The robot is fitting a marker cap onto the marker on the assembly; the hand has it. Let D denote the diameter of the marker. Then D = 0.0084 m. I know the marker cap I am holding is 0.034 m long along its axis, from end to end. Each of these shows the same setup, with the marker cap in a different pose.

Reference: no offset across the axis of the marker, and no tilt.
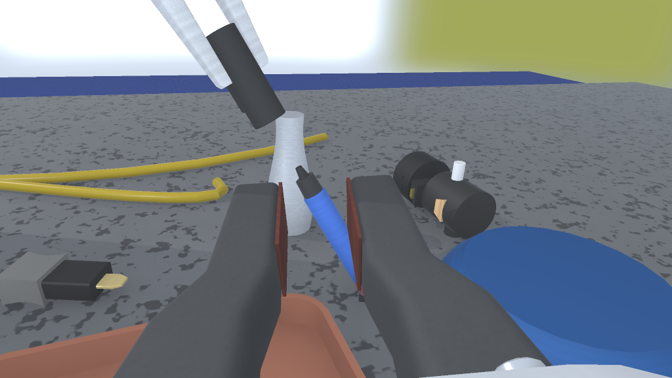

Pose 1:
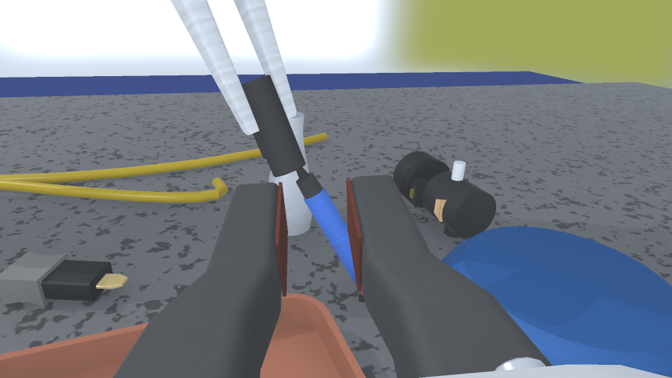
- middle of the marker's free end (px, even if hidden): (298, 166)
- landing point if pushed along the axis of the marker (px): (291, 172)
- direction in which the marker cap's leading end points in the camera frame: [0.36, 0.91, 0.22]

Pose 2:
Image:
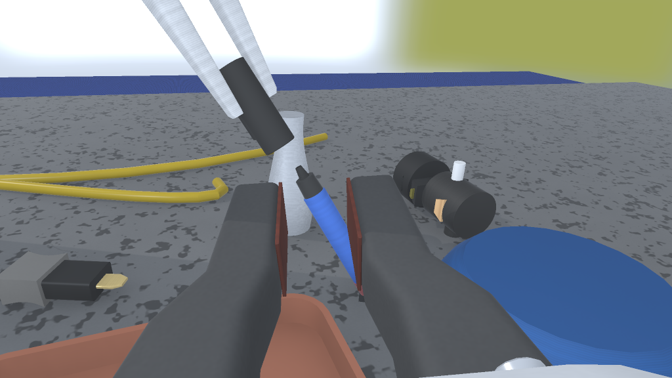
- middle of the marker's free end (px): (298, 166)
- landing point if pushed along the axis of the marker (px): (293, 167)
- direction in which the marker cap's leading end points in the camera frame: [0.52, 0.82, 0.24]

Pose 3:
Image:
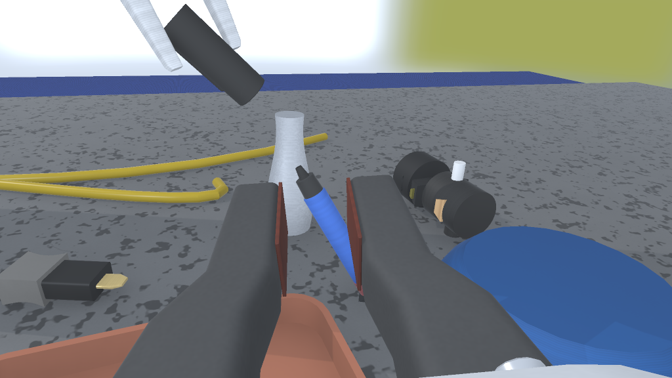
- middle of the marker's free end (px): (298, 166)
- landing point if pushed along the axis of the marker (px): (296, 166)
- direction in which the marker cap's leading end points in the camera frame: [0.65, 0.58, 0.49]

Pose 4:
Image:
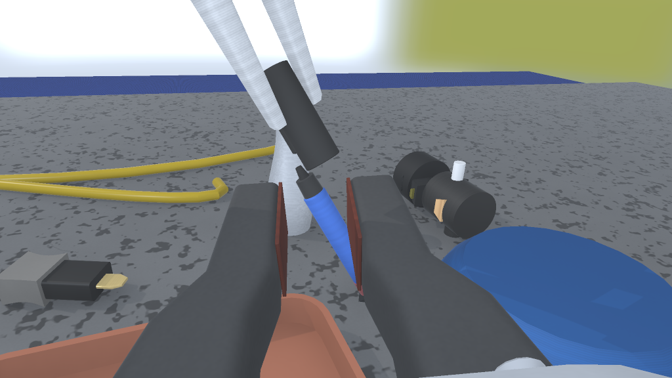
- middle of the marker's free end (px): (298, 166)
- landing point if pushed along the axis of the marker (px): (325, 164)
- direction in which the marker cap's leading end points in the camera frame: [0.50, 0.85, 0.14]

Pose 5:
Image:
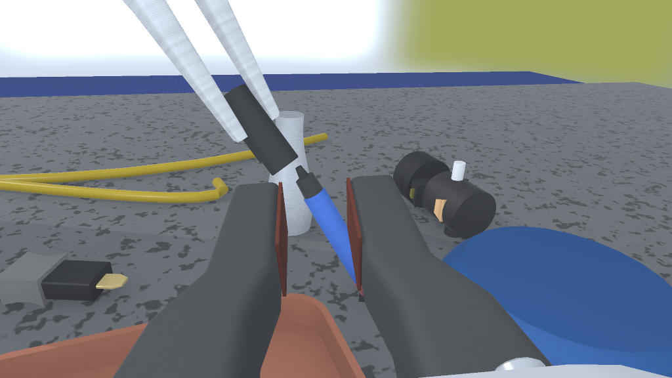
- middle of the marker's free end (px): (298, 166)
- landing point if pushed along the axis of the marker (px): (287, 169)
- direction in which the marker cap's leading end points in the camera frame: [0.59, 0.80, 0.12]

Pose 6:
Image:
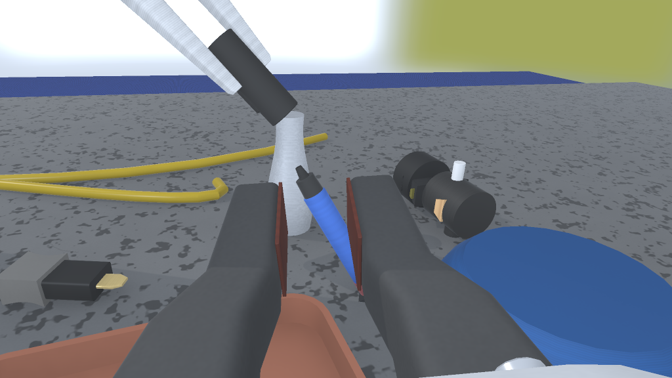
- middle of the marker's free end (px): (298, 166)
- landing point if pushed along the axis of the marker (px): (310, 157)
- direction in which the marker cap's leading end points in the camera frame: [0.66, 0.70, 0.28]

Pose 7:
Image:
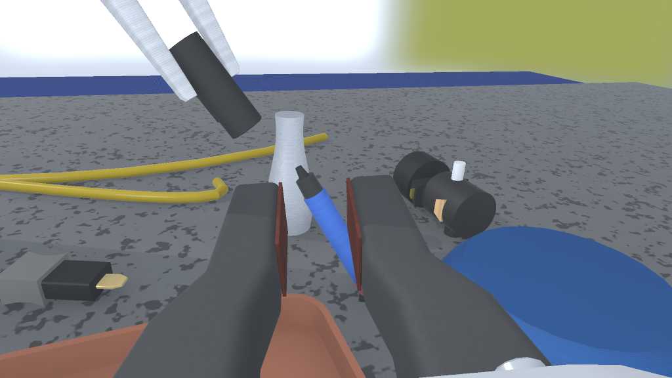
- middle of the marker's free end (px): (298, 166)
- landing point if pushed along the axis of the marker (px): (279, 180)
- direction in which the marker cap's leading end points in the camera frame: [0.55, 0.75, 0.35]
